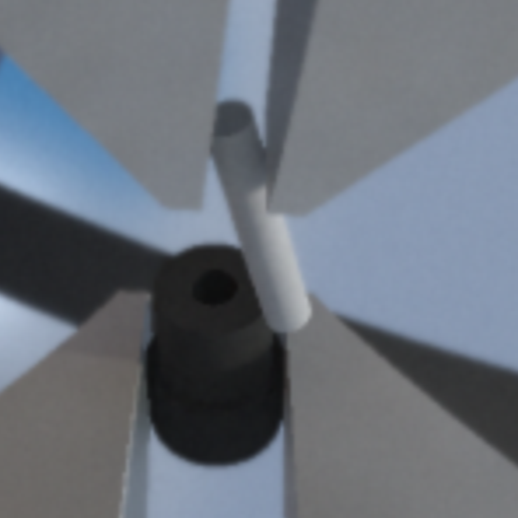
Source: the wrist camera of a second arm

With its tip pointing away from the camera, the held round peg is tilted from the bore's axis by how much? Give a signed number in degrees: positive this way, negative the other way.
0

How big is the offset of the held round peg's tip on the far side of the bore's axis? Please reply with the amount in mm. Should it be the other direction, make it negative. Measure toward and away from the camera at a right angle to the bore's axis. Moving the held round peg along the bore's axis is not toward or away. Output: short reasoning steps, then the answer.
Tip at (287, 314), bore at (213, 287)
Gap along the axis ≈ 2.3 mm
Pushed straight in, it lands at (287, 328)
Its miss has a component of 40.6 px nearer to the camera
Scale that way ≈ 7.92 px/mm
Offset = 40.6 / 7.92 = 5.1 mm
Final answer: -5.1

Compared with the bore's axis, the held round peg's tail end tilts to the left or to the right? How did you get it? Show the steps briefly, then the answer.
Tip at (287, 314)
20 mm back along its center line: (244, 174)
If it were straight, that would be at (294, 171)
The difference has a component of 49.9 px to the left
At about 12.04 px/mm, that's 49.9 / 12.04 = 4.1 mm
Its tail end leans asin(4.1 / 20) = 12° that way, so its tip points to the right
Final answer: Left

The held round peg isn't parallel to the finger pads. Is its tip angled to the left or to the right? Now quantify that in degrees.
17° right
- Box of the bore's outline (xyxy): [189, 269, 237, 305]
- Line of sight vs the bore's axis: 38°
